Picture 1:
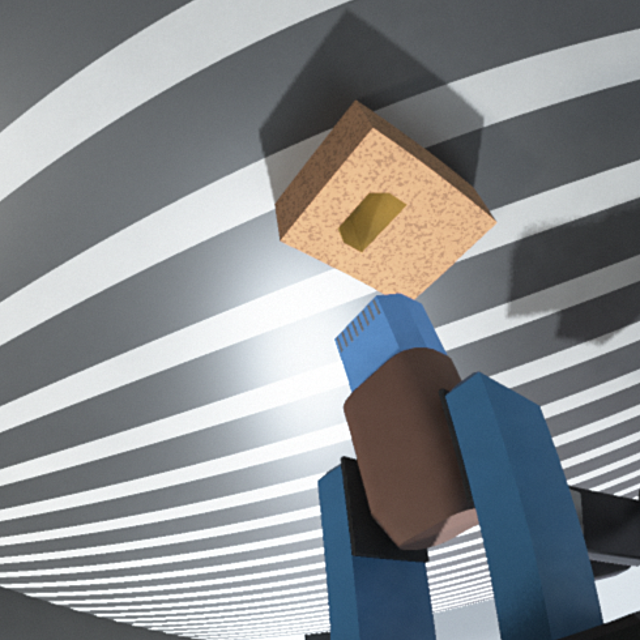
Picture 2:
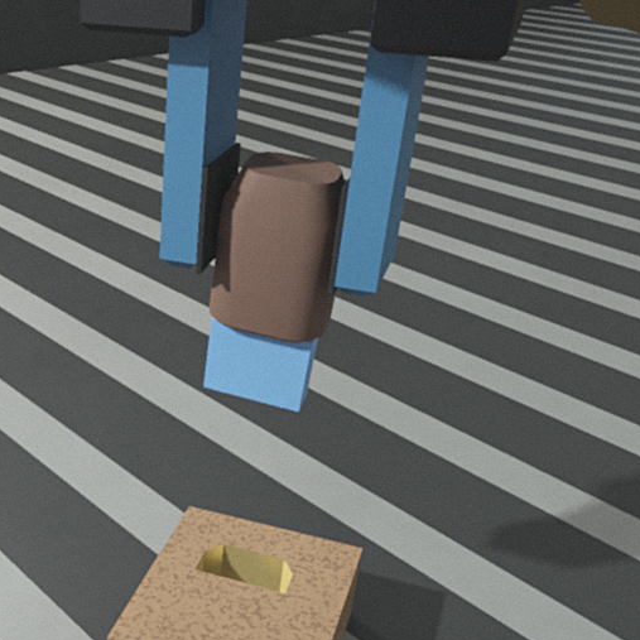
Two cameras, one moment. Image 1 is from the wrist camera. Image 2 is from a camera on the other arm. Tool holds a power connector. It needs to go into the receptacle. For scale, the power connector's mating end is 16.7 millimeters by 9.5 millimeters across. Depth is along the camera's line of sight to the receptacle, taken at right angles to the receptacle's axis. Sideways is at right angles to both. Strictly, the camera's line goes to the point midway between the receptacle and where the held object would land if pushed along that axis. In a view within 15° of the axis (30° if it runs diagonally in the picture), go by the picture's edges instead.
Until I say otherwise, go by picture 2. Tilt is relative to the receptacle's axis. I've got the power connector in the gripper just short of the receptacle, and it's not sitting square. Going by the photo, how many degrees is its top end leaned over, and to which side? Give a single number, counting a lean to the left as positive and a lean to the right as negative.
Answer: -3°
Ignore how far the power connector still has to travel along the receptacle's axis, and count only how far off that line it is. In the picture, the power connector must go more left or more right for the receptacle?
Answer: More right
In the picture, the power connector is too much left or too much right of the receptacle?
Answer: Too much left
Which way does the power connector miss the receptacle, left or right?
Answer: left
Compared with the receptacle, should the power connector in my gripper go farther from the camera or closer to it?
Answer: It should go closer to the camera.
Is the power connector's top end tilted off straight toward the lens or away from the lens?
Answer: Toward the lens, 5 degrees.
